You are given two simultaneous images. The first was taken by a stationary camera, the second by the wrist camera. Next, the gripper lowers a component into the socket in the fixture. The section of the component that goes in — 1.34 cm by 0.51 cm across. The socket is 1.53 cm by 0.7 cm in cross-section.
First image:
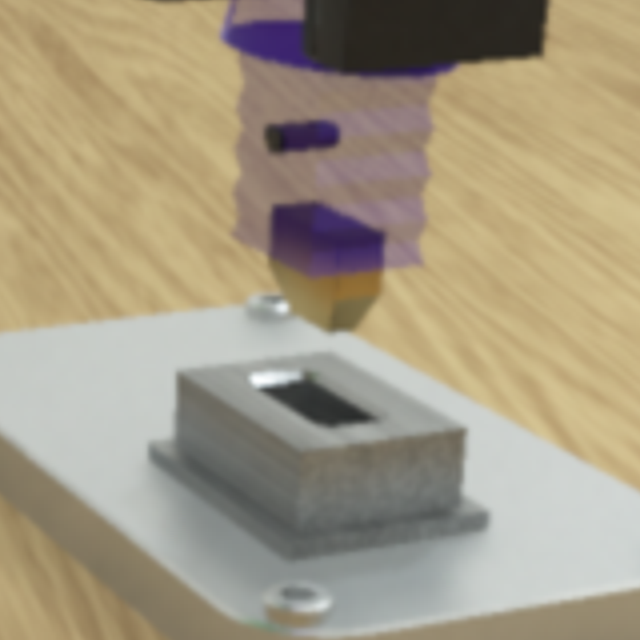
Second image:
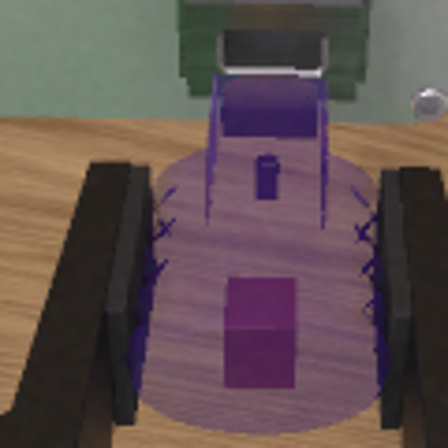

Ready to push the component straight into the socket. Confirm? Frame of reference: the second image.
Yes. It's lined up and straight, so push it straight in.
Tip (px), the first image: [321, 321]
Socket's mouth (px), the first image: [317, 398]
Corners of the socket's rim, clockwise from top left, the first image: [248, 379], [310, 371], [388, 417], [324, 426]
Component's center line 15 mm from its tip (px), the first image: [330, 165]
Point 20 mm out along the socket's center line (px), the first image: [328, 194]
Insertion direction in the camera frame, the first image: [-0.01, 0.91, 0.42]
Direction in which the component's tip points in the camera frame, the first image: [-0.01, 0.91, 0.42]
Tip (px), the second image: [271, 82]
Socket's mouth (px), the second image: [272, 52]
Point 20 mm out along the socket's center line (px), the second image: [268, 133]
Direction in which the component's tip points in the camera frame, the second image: [-0.01, -0.56, 0.83]
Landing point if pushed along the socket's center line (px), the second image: [272, 52]
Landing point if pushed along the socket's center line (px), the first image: [317, 398]
